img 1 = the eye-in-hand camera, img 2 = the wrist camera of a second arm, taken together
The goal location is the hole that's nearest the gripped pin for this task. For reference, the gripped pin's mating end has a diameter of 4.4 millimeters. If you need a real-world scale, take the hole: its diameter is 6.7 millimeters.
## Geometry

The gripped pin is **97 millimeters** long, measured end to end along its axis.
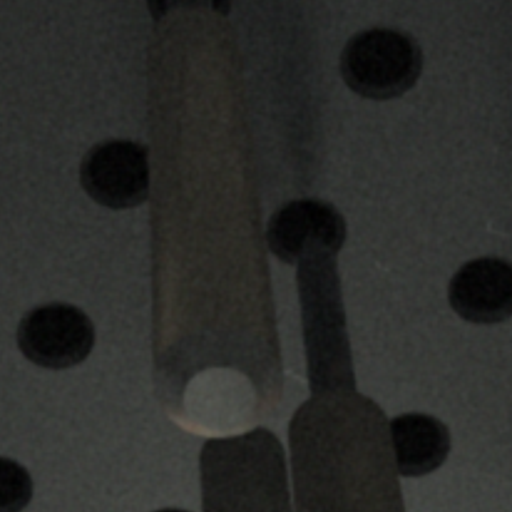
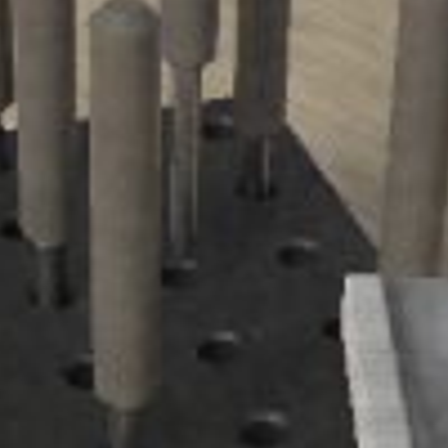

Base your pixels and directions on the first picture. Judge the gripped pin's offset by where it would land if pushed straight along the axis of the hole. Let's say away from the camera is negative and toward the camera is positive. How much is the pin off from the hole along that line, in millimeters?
+0.6 mm

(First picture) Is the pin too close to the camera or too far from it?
Too close

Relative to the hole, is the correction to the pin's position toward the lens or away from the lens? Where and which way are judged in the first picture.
Away from the lens

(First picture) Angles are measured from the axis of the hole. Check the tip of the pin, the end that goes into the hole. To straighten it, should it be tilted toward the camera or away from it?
Toward the camera

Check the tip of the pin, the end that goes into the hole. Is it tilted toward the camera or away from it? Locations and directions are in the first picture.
Away from it
